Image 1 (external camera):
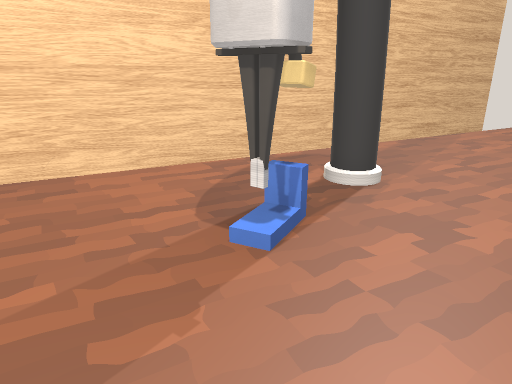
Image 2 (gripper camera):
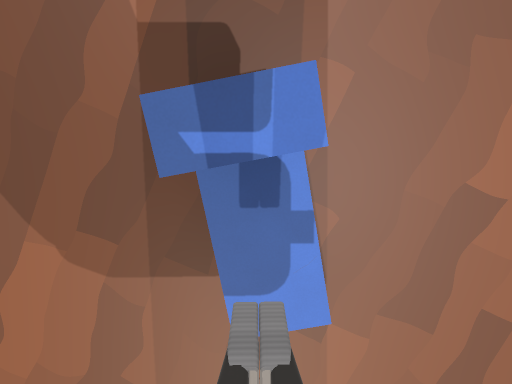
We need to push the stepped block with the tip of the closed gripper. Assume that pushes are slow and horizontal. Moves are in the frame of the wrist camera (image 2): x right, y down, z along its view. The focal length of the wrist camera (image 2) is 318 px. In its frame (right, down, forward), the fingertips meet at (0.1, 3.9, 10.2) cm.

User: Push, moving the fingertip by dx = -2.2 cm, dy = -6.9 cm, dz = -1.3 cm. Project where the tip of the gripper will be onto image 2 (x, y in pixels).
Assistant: (182, 87)

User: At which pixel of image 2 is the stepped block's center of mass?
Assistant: (254, 190)

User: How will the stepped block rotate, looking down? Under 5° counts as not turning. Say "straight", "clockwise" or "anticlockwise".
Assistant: clockwise

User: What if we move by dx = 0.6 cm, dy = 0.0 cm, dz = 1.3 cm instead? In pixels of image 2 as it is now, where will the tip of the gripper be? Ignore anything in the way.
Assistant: (273, 300)

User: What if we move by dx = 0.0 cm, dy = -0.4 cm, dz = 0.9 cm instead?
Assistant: (258, 293)
